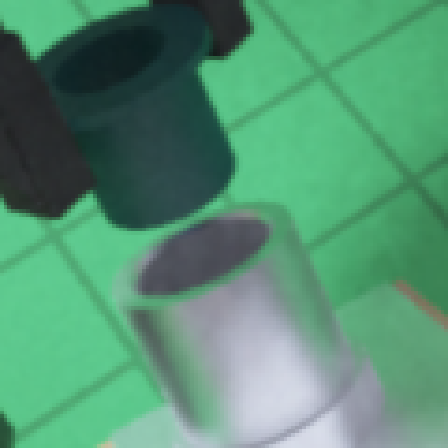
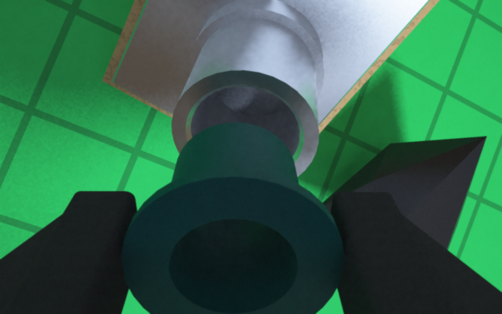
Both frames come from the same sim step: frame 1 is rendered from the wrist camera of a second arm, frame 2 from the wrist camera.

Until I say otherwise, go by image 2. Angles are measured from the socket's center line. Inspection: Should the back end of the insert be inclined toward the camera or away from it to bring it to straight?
The back end should be inclined 10° away from the camera.
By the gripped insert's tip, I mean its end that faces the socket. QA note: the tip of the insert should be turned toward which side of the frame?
Right
